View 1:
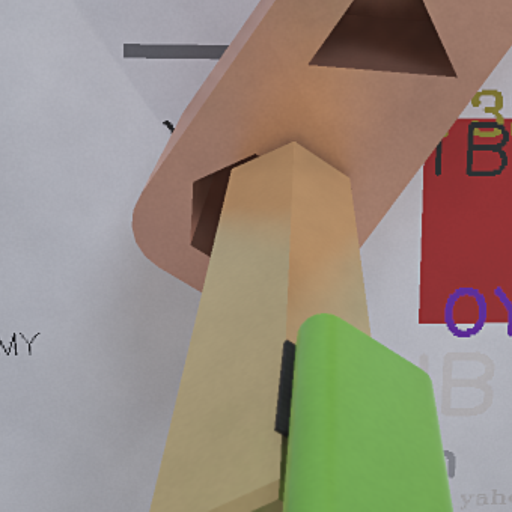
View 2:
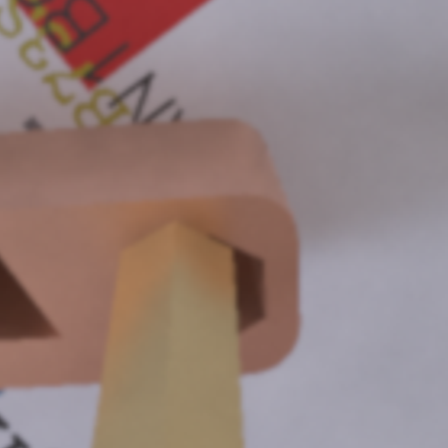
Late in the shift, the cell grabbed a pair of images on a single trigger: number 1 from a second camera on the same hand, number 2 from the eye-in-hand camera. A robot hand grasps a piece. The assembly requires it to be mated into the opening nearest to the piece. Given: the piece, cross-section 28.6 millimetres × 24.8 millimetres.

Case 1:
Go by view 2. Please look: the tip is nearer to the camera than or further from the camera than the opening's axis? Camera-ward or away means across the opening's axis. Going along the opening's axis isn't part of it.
Nearer

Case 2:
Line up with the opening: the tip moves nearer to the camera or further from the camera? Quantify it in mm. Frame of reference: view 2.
5.1 mm further

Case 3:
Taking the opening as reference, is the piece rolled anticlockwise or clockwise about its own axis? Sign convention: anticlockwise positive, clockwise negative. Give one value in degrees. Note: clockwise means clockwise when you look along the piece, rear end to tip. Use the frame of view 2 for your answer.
-1

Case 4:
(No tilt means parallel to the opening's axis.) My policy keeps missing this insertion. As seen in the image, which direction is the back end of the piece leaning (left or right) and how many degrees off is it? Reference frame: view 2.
Left, 3 degrees

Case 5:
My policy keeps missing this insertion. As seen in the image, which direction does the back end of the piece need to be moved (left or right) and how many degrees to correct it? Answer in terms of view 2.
Right, 3 degrees

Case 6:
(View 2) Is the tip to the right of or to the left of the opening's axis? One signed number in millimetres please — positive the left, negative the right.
7.0
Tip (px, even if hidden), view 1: (288,204)
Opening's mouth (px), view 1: (251,217)
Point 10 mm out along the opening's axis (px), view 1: (247,235)
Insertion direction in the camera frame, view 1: [-0.09, -0.27, 0.96]
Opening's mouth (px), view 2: (210,292)
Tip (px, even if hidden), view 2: (177,277)
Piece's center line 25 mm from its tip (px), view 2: (175,324)
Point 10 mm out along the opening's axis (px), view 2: (213,310)
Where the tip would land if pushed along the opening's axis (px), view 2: (177,276)
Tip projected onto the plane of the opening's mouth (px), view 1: (288,202)

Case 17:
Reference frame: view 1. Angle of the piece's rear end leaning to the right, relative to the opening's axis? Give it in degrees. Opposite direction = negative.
1
